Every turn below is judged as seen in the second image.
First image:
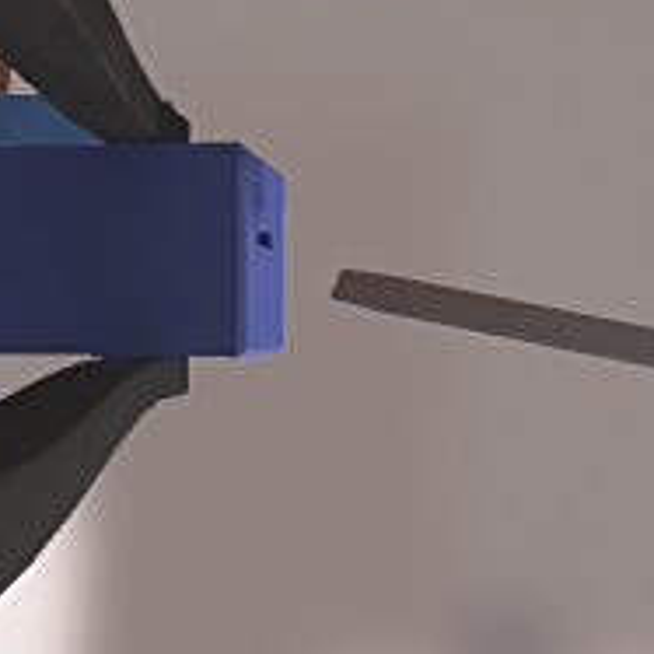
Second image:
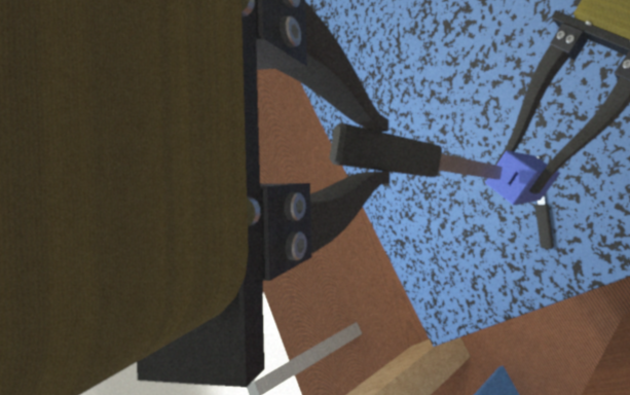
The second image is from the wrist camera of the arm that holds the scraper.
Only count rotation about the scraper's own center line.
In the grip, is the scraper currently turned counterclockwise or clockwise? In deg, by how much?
Clockwise, 8°
